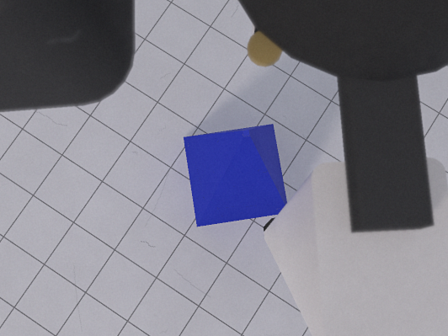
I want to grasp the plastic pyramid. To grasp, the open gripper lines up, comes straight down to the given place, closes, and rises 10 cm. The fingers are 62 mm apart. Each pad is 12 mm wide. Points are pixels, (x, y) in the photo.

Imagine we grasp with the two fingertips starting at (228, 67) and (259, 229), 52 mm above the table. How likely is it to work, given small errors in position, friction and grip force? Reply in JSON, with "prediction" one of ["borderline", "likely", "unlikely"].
{"prediction": "likely"}
